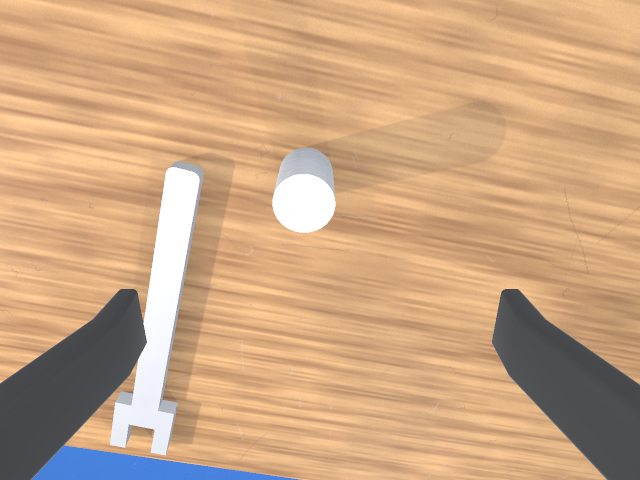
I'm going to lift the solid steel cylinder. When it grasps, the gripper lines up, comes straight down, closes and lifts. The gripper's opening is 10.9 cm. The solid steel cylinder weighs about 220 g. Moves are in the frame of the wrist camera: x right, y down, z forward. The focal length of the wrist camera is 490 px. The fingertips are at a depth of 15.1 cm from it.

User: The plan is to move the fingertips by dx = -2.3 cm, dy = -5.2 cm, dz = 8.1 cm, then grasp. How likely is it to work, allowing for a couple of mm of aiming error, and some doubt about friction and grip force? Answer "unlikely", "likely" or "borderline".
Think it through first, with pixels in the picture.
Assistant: Open fingertips: (155, 181) and (385, 181)
Their height above the table: 3.0 cm
Way in: clear.
The fingers overlap it by 1.4 cm from their tips.
Width at the pads: 2.8 cm
Once gripped, the pads press on it head-on.
Weight: about 220 g
Center of mass: (305, 187), 0.6 cm horizontally from the middle of where it's gripped
The pads can hold that.
Answer: likely

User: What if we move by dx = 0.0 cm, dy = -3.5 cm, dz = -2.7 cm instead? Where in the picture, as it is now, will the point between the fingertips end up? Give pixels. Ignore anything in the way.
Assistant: (319, 195)

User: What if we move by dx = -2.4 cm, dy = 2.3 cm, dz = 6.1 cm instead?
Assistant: (264, 349)

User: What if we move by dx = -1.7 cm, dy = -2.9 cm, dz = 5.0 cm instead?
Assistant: (276, 227)

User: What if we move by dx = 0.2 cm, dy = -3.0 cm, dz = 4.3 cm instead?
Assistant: (325, 224)

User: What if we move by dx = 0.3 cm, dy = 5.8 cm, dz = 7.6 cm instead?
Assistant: (326, 416)

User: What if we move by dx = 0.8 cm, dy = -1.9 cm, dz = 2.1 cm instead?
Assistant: (342, 254)

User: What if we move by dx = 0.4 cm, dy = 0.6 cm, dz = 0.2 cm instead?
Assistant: (331, 335)

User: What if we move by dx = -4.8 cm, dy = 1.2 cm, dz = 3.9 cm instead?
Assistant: (195, 332)
